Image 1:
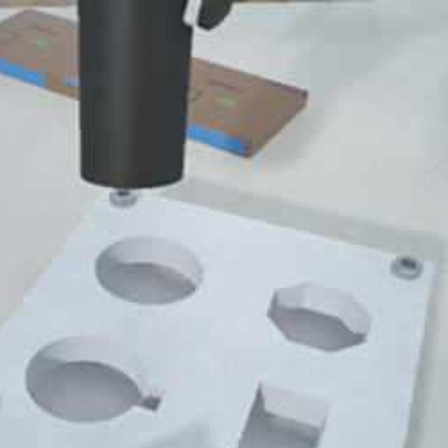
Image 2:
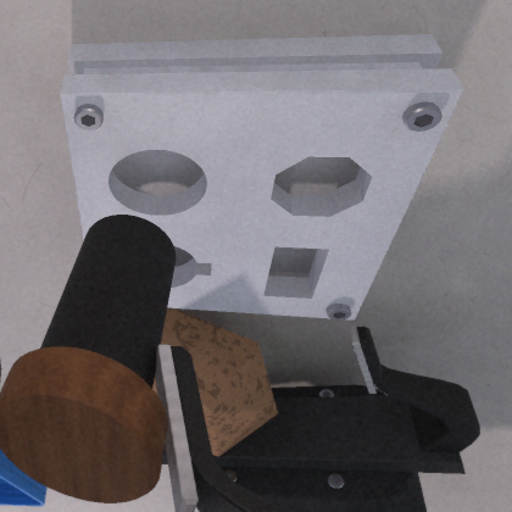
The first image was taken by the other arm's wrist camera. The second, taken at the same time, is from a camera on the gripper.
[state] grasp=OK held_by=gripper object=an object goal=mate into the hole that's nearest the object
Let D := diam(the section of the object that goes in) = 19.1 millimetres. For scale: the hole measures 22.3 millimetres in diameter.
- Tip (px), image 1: [131, 174]
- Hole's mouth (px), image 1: [149, 269]
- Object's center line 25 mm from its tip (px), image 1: [135, 15]
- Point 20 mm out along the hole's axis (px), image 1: [157, 178]
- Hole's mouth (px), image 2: [156, 184]
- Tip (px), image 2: [129, 251]
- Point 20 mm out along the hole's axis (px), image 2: [154, 256]
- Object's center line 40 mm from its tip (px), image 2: [78, 427]
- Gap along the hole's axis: 19 mm
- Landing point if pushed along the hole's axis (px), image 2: [134, 182]
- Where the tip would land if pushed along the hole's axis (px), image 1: [125, 261]
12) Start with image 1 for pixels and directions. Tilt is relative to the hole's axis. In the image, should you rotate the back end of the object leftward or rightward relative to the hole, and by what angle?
Rightward, 3°
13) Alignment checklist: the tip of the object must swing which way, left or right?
left
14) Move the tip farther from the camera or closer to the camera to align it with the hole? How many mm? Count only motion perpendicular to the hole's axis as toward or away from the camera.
Closer, 2 mm
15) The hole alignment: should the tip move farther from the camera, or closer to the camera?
Closer
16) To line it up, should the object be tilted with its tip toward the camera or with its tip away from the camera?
Tilt it 15° with its tip away from the camera.
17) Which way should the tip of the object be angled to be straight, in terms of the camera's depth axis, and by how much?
Away from the camera, 15°
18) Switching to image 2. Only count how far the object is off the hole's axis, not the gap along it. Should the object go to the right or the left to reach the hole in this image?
The right
